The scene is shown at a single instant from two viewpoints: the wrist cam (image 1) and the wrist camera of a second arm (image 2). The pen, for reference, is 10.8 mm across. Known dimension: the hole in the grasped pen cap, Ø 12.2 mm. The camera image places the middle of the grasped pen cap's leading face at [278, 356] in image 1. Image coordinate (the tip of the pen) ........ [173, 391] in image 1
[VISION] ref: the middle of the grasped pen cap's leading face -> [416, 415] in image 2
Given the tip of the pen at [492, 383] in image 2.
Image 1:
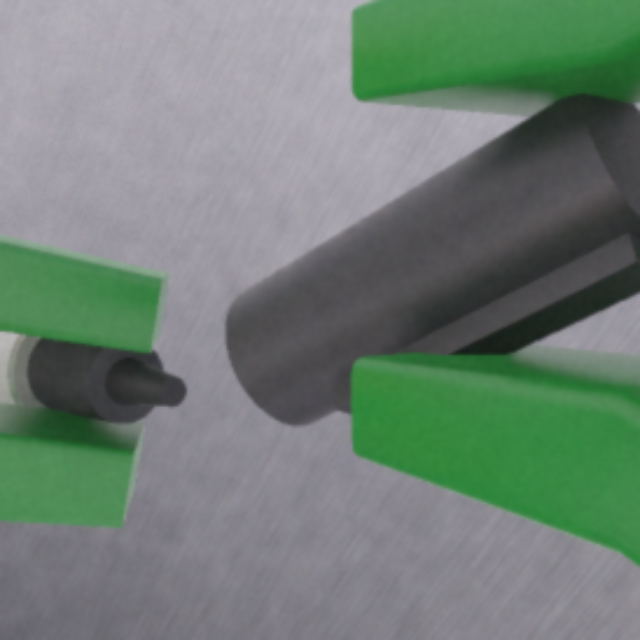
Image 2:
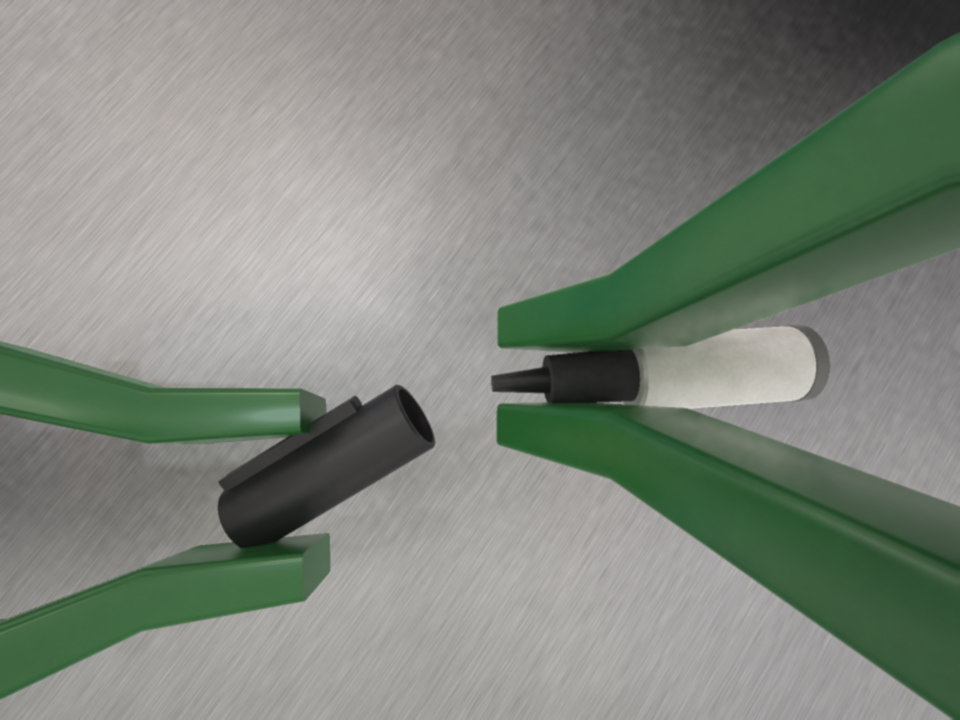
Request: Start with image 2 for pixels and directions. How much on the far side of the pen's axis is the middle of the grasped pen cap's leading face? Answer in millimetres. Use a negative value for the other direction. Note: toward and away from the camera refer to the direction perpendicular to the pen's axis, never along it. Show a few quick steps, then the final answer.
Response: Image 2: leading end at [416, 415], pen at [492, 383]
Image 1: leading end at [278, 356], pen at [173, 391]
Let g be the gap along the axis, d the offset away from image 2's camera, and s the offset downward in image 2
s ≈ 5.1 mm
In image 2 it looks 15.3 mm out along the axis: 0.99 g + 0.12 d = 15.3
In image 1 it looks 9.2 mm out along the axis: 0.49 g + 0.86 d - 0.15 s = 9.2
Solving: g = 15.1 mm, d = 3.0 mm
=> 3.0
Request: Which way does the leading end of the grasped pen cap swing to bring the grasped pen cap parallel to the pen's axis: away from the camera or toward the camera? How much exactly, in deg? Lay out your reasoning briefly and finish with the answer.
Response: If it were straight, the grasped pen cap would be seen about 92° from end-on
It's seen about 104° from end-on
Its tail end leans 104 - 92 = 12° away from the camera, so its leading end points toward the camera
=> Away, 12°
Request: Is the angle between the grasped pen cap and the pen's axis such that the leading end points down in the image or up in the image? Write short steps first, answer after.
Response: Leading end at [416, 415]
30 mm back along its center line: [290, 491]
If it were straight, that would be at [257, 426]
The difference has a component of 69.4 px down in the image
At about 5.16 px/mm, that's 69.4 / 5.16 = 13.4 mm
Its tail end leans asin(13.4 / 30) = 27° that way, so its leading end points up in the image
=> Up
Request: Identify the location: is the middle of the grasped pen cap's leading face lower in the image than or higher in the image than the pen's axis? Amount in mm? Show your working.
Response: Leading end at [416, 415], pen at [492, 383]
Gap along the axis ≈ 15.1 mm
Pushed straight on, it lands at [492, 409]
Its miss has a component of 25.8 px down in the image
Scale that way ≈ 5.09 px/mm
Offset = 25.8 / 5.09 = 5.1 mm
=> Lower, 5.1 mm
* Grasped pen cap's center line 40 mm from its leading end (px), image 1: [626, 165]
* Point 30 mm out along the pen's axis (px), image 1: [342, 429]
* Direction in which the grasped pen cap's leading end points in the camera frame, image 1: [-0.70, 0.46, 0.54]
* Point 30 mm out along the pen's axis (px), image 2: [334, 394]
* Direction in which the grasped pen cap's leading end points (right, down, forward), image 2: [0.85, -0.52, -0.08]
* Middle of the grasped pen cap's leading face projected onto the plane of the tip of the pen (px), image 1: [201, 344]
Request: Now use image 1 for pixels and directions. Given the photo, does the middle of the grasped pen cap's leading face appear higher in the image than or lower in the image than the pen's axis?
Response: Higher
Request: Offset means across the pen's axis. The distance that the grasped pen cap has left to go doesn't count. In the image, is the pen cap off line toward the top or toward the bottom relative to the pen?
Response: Toward the top
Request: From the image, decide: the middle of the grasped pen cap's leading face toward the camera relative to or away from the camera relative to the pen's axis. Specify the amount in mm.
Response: Away, 2.3 mm
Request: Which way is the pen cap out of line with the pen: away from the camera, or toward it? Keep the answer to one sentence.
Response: It is out of line away from the camera.
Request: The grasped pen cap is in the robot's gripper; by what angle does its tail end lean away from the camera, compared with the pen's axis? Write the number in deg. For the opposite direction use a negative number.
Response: 9
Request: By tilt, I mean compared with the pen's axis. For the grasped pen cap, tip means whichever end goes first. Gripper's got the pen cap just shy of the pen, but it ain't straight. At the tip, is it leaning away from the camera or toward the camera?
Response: Toward
